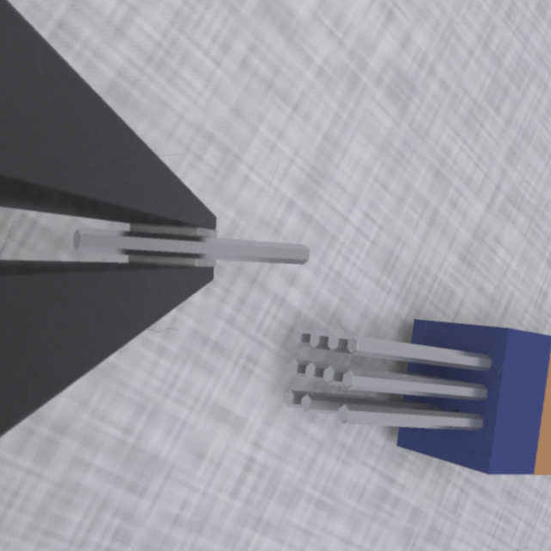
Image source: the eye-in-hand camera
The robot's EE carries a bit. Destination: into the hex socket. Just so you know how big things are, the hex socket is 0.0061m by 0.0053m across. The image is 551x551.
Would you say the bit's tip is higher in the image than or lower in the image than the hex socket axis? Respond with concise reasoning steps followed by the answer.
Leading end at (304, 254), hex socket at (455, 417)
Gap along the axis ≈ 77.0 mm
Pushed straight in, it lands at (487, 294)
Its miss has a component of 125.9 px up in the image
Scale that way ≈ 2.94 px/mm
Offset = 125.9 / 2.94 = 42.8 mm
=> higher

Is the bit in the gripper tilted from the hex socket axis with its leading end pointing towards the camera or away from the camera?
away

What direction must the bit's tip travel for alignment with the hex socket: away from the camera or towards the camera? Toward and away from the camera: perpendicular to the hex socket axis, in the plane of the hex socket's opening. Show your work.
Leading end at (304, 254), hex socket at (455, 417)
Gap along the axis ≈ 77.0 mm
Pushed straight in, it lands at (487, 294)
Its miss has a component of 15.5 px towards the camera
Scale that way ≈ 2.32 px/mm
Offset = 15.5 / 2.32 = 6.7 mm
=> away

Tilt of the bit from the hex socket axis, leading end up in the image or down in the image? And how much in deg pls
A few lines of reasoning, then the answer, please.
Leading end at (304, 254)
50 mm back along its center line: (137, 243)
If it were straight, that would be at (135, 217)
The difference has a component of 26.5 px down in the image
At about 4.27 px/mm, that's 26.5 / 4.27 = 6.2 mm
Its tail end leans asin(6.2 / 50) = 7° that way, so its leading end points up in the image
=> 7 degrees up

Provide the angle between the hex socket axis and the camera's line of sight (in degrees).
41

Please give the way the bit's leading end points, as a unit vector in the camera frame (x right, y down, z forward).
[0.80, -0.01, 0.60]

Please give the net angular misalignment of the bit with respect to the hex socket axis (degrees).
8
